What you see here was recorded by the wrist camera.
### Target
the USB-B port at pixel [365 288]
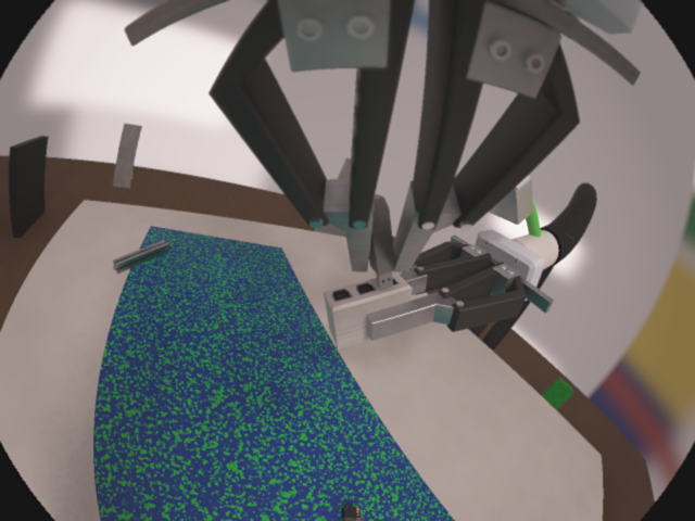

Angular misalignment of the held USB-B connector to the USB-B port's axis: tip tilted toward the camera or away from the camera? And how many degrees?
2° toward
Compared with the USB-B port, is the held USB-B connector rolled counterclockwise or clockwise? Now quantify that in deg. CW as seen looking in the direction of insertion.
Can't tell exactly from this view: somewhere between 13° clockwise and 19° counterclockwise. I'd look again from closer, or from another side.
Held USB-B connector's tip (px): (384, 285)
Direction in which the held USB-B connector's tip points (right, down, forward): [0.17, 0.87, 0.46]
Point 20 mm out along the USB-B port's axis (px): (364, 258)
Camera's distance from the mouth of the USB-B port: 14.3 cm
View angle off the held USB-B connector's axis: 56°
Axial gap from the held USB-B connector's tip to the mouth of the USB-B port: 0.6 mm
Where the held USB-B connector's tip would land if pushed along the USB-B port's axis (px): (384, 286)
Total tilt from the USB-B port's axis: 6°
